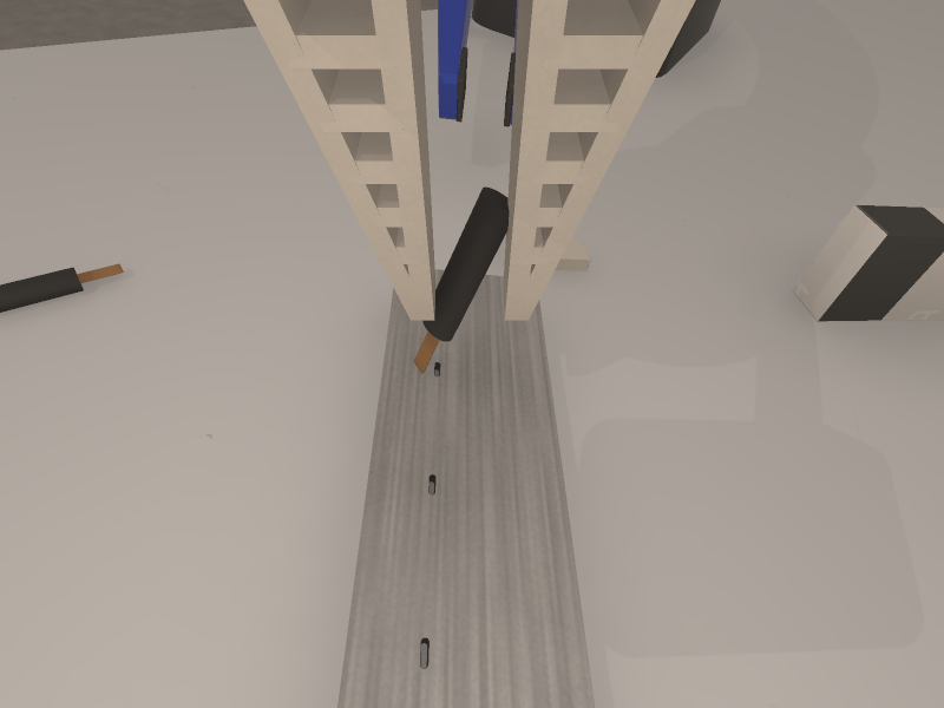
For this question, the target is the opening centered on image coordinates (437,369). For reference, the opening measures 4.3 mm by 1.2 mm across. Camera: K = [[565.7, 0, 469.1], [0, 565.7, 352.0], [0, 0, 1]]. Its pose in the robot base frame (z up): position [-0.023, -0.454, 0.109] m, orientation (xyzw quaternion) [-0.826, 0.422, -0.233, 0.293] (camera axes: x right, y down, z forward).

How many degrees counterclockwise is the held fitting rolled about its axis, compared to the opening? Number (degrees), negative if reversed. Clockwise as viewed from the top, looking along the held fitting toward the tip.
29
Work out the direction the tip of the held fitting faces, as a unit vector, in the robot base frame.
[-0.28, 0.14, -0.95]
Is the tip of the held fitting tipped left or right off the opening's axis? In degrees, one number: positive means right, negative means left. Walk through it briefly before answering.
Tip at (418, 367)
30 mm back along its center line: (481, 236)
If it were straight, that would be at (432, 241)
The difference has a component of 49.3 px right
At about 6.2 px/mm, that's 49.3 / 6.2 = 8.0 mm
Its top leans asin(8.0 / 30) = 15° that way, so its tip points left
Final answer: -15
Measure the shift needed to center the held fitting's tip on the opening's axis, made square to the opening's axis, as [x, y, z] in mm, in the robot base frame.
[12.5, 2.6, 0.0]
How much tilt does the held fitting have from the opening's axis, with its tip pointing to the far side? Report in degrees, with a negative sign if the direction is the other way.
-10
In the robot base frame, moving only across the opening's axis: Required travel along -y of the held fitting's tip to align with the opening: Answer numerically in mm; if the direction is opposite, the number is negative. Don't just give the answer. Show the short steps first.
Move right ≈ 4.0 mm, along [0.50, -0.87, 0.00]
Move to the far side ≈ 12.2 mm, along [0.87, 0.50, 0.00]
y: 4.0 × -0.87 + 12.2 × 0.5 = 2.6 mm
Final answer: -2.6
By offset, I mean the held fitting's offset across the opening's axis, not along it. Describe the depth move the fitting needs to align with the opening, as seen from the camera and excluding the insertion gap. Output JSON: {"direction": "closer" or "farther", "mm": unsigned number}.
{"direction": "farther", "mm": 12.2}
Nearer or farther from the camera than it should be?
nearer
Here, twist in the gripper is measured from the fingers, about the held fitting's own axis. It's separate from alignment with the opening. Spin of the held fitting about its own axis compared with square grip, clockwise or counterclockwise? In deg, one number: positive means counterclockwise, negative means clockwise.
32
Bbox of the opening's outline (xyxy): [434, 362, 440, 376]
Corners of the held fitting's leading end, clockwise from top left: (413, 361), (415, 360), (423, 373), (421, 374)
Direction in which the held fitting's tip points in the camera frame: [-0.40, 0.74, 0.54]
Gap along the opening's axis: 13.6 mm
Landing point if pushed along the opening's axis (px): (413, 409)
